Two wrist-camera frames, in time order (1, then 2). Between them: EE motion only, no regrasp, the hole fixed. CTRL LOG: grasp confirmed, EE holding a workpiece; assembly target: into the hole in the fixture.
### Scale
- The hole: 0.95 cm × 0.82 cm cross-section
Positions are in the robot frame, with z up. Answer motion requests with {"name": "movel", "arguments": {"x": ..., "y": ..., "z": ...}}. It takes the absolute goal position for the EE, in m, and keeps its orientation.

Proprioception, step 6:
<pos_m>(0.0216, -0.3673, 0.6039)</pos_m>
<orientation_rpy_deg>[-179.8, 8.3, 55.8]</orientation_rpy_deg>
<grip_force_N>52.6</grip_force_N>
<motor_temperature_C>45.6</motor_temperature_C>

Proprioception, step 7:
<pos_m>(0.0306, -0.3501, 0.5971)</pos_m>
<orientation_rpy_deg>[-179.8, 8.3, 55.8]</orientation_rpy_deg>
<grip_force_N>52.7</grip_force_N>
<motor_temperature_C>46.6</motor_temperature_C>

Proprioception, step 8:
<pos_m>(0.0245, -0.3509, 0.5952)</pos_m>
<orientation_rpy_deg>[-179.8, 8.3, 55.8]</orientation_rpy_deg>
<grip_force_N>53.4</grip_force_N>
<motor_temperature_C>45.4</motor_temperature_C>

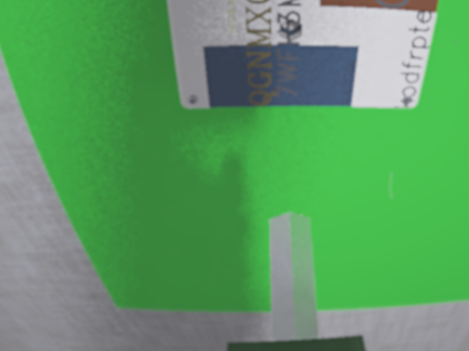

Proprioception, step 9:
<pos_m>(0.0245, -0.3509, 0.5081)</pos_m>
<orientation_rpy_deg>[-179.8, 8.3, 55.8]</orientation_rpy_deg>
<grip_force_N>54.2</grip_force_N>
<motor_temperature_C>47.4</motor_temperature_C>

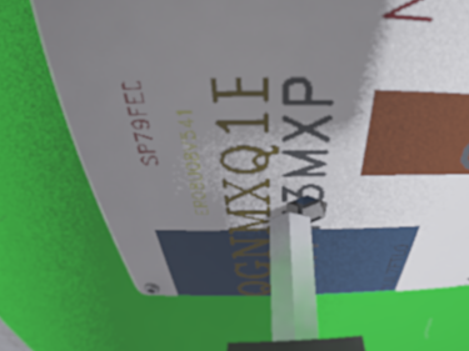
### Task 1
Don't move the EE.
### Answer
{"name": "movel", "arguments": {"x": 0.0245, "y": -0.3509, "z": 0.5081}}
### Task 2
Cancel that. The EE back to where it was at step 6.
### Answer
{"name": "movel", "arguments": {"x": 0.0216, "y": -0.3673, "z": 0.6039}}
